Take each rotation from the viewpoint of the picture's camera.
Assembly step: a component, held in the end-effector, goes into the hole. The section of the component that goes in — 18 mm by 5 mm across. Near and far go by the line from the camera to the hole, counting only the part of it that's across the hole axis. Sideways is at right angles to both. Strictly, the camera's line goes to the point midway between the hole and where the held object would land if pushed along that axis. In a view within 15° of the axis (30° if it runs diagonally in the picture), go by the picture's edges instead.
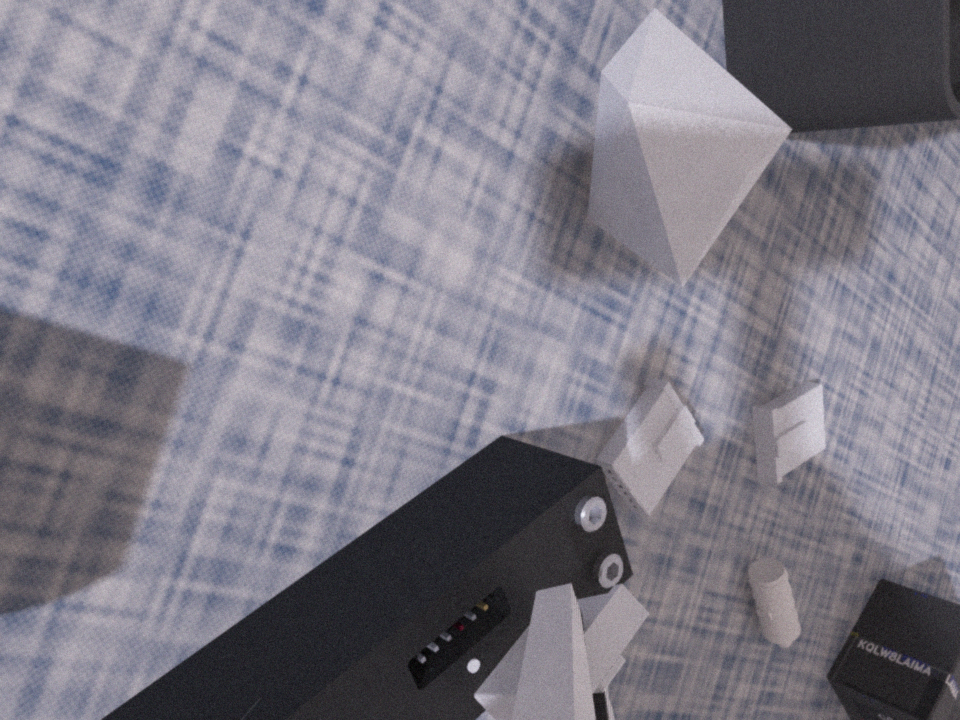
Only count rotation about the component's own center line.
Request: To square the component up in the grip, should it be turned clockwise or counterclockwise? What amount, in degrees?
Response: Clockwise, 9°
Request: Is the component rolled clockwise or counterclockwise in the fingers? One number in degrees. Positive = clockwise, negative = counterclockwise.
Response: -9
